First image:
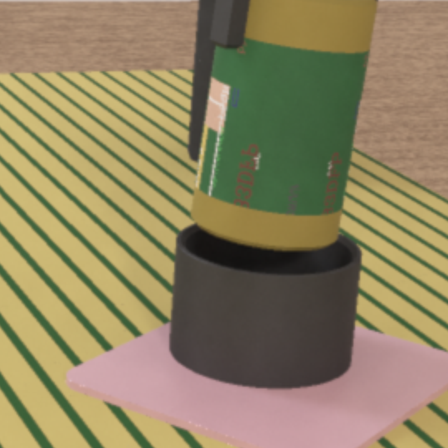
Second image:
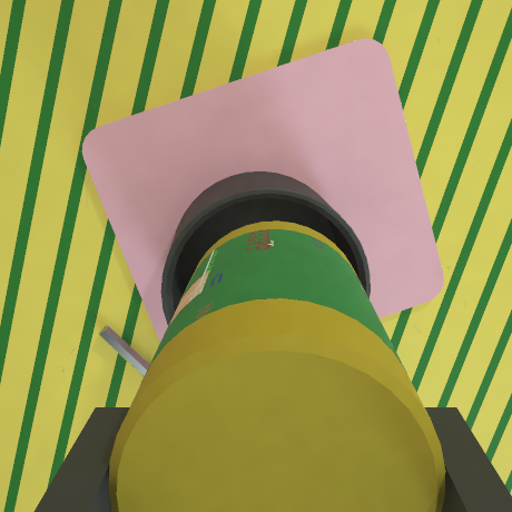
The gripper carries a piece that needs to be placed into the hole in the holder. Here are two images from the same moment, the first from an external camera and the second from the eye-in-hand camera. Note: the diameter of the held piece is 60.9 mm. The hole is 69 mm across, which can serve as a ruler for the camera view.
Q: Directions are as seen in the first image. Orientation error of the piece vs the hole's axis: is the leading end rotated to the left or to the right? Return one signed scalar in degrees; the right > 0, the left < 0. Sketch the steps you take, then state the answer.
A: Leading end at (263, 229)
50 mm back along its center line: (282, 110)
If it were straight, that would be at (273, 110)
The difference has a component of 9.3 px to the right
At about 2.49 px/mm, that's 9.3 / 2.49 = 3.7 mm
Its back end leans asin(3.7 / 50) = 4° that way, so its leading end points to the left
Answer: -4

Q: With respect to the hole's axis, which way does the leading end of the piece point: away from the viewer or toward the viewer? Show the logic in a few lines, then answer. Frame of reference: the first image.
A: If it were straight, the piece would be seen about 72° from end-on
It's seen about 75° from end-on
Its back end leans 75 - 72 = 3° away from the viewer, so its leading end points toward the viewer
Answer: Toward

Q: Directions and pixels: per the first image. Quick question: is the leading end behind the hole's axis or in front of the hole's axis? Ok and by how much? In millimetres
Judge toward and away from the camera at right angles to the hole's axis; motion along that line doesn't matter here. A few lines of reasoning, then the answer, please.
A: The first image: leading end at (263, 229), hole at (269, 244)
The second image: leading end at (274, 304), hole at (267, 292)
Let g be the gap along the axis, d the offset away from the first image's camera, and s the offset to the right in the first image
s ≈ -2.8 mm
In the first image it looks 6.0 mm out along the axis: 0.95 g + 0.31 d = 6.0
In the second image it looks 1.4 mm across the axis (right is positive): -0.82 d - 0.57 s = 1.4
Solving: g = 6.2 mm, d = 0.2 mm
Answer: 0.2 mm behind

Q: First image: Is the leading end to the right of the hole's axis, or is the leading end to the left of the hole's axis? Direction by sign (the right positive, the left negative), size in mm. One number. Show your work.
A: Leading end at (263, 229), hole at (269, 244)
Gap along the axis ≈ 6.2 mm
Pushed straight in, it lands at (262, 243)
Its miss has a component of 6.9 px to the left
Scale that way ≈ 2.44 px/mm
Offset = 6.9 / 2.44 = 2.8 mm
Answer: -2.8
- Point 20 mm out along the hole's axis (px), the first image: (272, 197)
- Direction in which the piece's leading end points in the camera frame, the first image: [-0.14, 0.97, 0.21]
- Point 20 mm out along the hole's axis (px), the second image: (272, 313)
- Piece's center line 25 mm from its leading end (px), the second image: (274, 331)
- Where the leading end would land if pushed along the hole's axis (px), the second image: (272, 298)

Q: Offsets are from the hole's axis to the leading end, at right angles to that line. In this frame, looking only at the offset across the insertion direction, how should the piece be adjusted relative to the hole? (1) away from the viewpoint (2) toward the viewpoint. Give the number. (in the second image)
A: 2

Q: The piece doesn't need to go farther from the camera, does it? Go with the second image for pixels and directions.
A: No, it doesn't.

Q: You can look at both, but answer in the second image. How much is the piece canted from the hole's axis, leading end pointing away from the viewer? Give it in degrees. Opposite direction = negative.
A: 2

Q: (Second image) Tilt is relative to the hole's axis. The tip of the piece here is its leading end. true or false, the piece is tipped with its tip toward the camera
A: false
